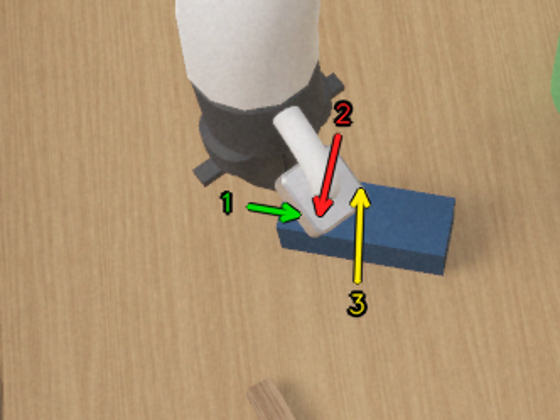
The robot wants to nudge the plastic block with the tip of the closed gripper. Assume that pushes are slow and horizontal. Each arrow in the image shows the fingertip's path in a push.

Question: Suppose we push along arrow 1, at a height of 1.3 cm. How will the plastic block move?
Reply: It slides along with almost no turn.

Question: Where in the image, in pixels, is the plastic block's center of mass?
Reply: (367, 223)

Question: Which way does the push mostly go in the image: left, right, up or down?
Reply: right
